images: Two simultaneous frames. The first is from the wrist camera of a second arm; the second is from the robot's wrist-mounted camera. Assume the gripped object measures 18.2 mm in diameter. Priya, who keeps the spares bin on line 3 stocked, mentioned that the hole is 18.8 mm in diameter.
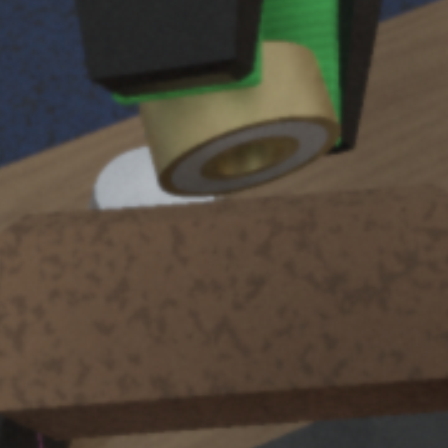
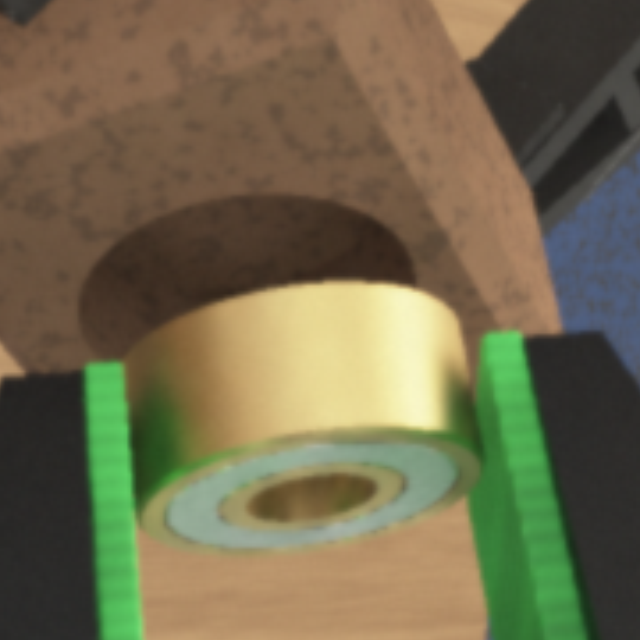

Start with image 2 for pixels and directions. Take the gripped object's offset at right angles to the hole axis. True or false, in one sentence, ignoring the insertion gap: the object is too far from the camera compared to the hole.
False, it is not too far from the camera.
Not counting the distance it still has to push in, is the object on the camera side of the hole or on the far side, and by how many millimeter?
On the camera side, 3.0 mm.
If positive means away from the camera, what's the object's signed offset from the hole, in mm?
-3.0 mm
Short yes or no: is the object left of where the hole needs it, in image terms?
No
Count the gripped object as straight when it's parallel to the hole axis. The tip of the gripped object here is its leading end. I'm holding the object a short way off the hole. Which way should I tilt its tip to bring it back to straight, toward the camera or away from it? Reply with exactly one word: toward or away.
away
